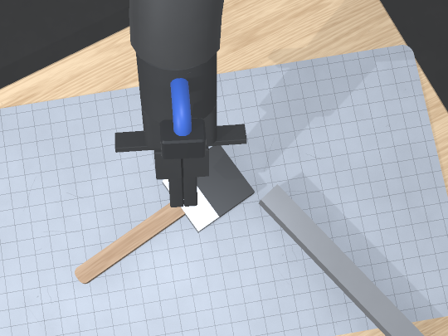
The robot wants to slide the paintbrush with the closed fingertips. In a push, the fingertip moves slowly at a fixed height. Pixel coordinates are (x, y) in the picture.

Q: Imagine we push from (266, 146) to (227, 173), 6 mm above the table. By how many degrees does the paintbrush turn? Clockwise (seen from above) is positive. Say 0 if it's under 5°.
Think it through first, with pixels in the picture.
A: In the picture, it goes mostly left.
The center of mass is at (180, 207).
The push's line passes through the center of mass.
Pushing left, through the center of mass, slides it with almost no turn.
Answer: 0
